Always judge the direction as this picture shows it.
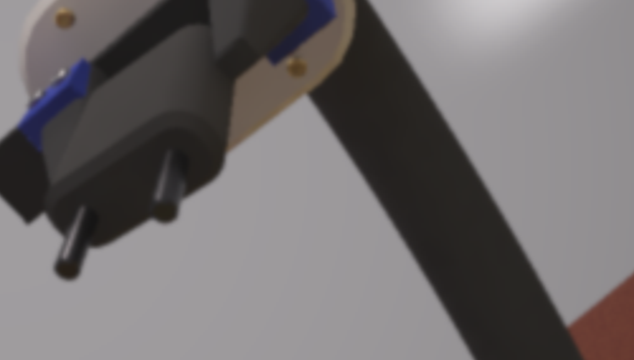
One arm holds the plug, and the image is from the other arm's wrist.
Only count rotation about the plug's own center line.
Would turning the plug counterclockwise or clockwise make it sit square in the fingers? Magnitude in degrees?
4° counterclockwise
